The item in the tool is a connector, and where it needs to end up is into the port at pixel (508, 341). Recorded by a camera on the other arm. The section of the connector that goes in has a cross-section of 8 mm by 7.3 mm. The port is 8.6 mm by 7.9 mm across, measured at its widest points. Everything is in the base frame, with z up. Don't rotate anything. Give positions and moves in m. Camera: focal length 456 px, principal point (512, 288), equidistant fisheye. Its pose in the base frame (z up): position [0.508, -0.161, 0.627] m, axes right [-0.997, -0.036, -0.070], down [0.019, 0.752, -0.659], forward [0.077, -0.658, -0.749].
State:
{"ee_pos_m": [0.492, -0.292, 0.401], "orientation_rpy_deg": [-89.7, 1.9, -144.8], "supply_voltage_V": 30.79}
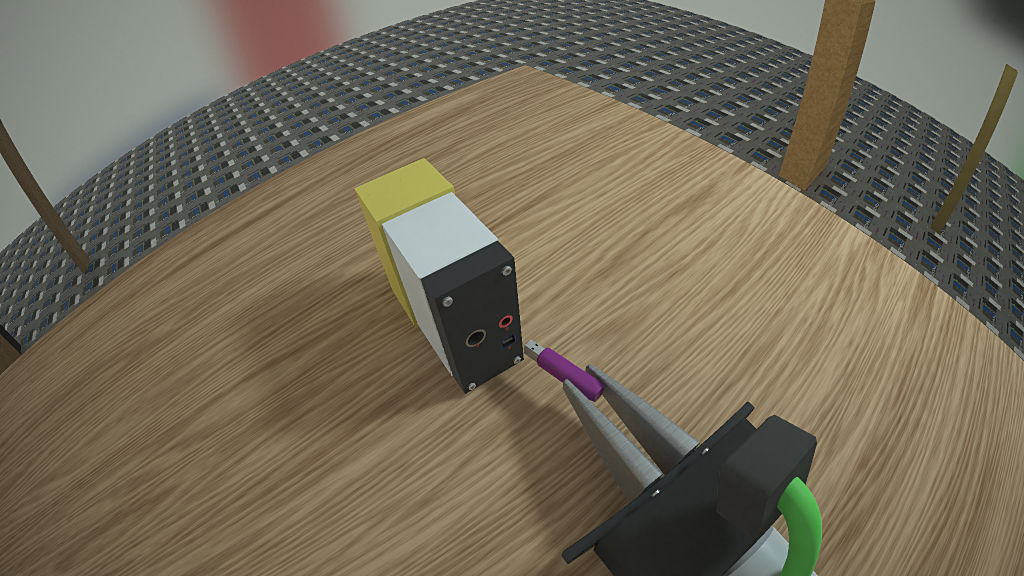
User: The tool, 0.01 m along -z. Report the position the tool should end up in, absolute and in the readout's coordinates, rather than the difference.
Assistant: [0.492, -0.292, 0.391]
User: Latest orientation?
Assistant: [-89.7, 1.9, -144.8]
